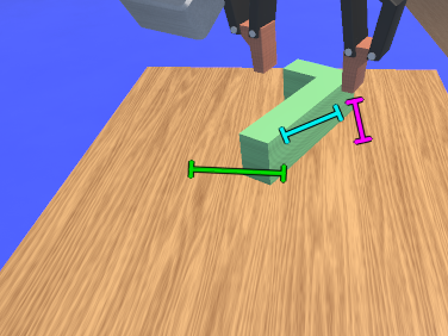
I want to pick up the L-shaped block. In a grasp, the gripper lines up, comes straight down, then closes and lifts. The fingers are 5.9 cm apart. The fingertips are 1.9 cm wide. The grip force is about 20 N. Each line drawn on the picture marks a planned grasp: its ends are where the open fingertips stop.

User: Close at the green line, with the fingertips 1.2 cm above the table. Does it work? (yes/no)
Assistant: no
